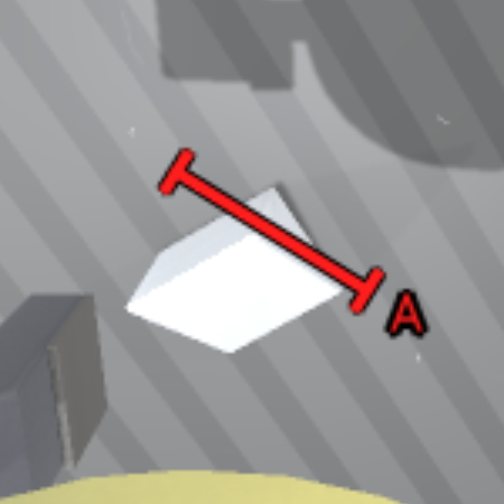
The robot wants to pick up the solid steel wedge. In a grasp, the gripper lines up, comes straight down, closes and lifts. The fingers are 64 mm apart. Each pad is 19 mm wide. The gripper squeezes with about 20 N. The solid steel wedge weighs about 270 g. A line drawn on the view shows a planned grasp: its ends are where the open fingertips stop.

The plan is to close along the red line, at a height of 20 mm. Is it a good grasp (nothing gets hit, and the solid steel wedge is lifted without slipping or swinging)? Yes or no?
No
